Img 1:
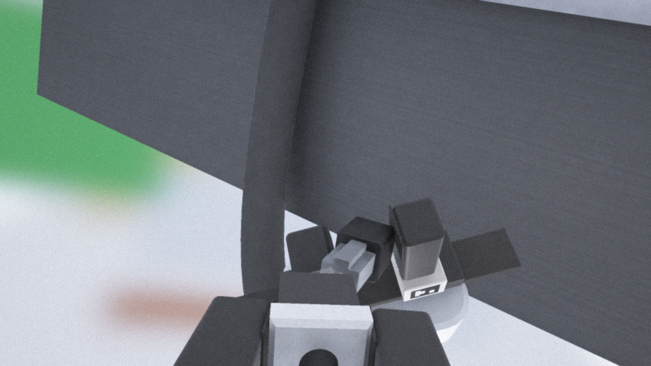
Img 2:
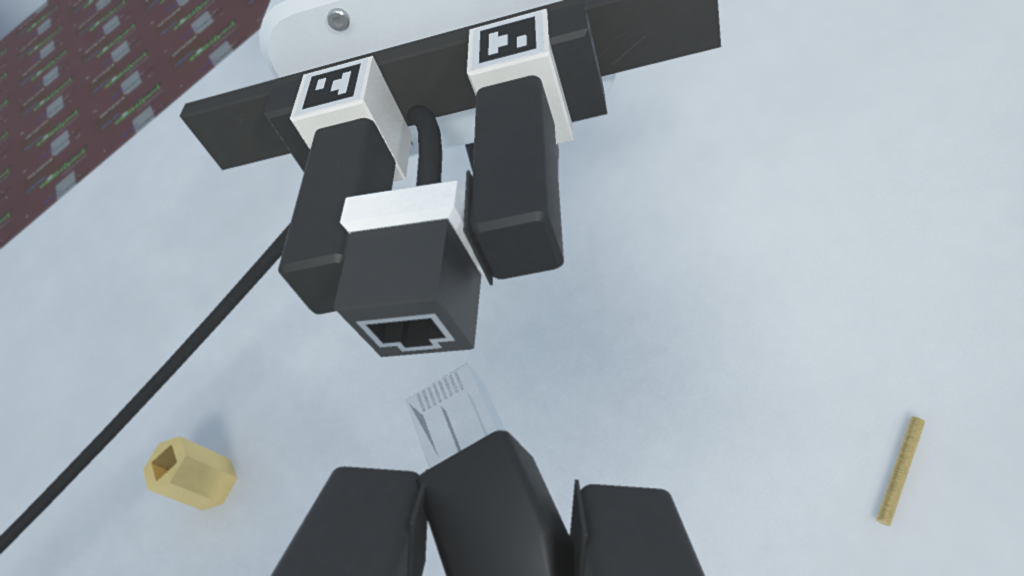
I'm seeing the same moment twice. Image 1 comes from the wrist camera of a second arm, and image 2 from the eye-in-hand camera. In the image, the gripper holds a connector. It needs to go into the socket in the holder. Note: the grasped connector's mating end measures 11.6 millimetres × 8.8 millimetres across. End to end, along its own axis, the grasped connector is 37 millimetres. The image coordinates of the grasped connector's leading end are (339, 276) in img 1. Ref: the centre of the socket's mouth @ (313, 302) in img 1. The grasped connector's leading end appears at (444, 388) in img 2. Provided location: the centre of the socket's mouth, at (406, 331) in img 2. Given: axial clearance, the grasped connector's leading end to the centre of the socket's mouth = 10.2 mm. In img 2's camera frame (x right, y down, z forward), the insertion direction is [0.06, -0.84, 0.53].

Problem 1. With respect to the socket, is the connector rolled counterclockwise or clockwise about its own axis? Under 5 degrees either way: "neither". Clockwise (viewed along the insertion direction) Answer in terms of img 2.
neither
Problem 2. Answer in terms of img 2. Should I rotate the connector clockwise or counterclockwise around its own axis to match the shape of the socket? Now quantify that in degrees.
Clockwise, 3.7 degrees
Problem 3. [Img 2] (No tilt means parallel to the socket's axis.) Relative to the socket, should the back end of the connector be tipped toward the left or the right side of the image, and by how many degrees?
Toward the left side, 23.1 degrees
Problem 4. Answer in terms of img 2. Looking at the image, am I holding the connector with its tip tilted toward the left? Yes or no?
Yes
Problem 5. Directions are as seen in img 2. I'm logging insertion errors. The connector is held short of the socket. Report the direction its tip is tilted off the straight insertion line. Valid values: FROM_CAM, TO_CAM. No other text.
FROM_CAM
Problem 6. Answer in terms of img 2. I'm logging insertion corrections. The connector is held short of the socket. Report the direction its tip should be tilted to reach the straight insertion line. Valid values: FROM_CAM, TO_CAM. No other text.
TO_CAM
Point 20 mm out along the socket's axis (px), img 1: (311, 266)
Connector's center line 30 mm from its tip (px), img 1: (370, 241)
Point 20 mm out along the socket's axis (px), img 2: (388, 443)
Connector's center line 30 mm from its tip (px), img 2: (512, 559)
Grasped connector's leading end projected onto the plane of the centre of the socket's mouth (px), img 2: (451, 333)
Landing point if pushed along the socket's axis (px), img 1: (342, 296)
